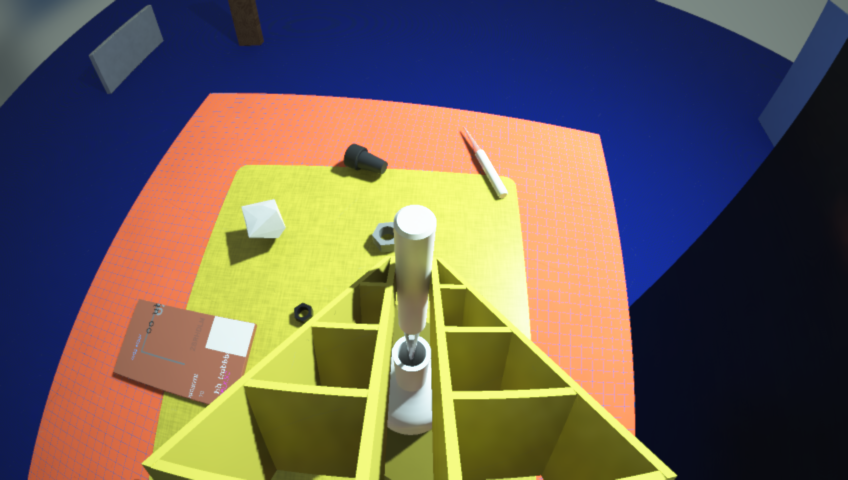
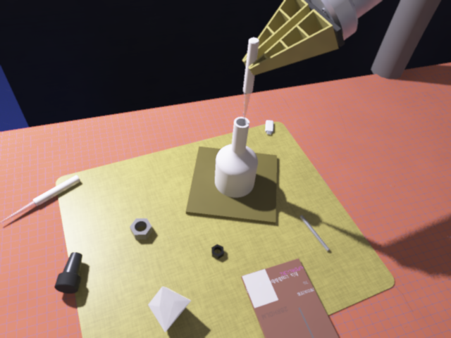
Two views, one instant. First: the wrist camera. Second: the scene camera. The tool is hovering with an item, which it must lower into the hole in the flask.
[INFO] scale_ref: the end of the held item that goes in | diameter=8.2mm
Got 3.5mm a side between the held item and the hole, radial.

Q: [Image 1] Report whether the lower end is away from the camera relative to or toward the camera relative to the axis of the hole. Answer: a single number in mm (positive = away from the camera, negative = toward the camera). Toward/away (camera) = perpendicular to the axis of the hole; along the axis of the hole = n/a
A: -3.0
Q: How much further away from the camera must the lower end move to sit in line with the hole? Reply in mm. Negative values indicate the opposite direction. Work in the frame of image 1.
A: 3.0
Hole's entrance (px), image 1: (411, 352)
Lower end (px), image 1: (411, 358)
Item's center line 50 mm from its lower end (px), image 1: (412, 322)
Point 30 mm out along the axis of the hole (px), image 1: (412, 332)
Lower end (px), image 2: (243, 121)
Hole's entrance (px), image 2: (241, 122)
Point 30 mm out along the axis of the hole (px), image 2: (243, 104)
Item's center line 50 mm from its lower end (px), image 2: (247, 91)
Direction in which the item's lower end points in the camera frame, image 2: [-0.06, 0.64, 0.76]
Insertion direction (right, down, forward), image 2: [-0.06, 0.64, 0.76]
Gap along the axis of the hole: 0.2 mm
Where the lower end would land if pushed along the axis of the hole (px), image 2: (243, 121)
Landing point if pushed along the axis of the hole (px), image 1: (411, 358)
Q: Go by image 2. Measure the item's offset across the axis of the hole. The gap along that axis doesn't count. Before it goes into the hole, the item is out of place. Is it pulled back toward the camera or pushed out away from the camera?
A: Pushed out
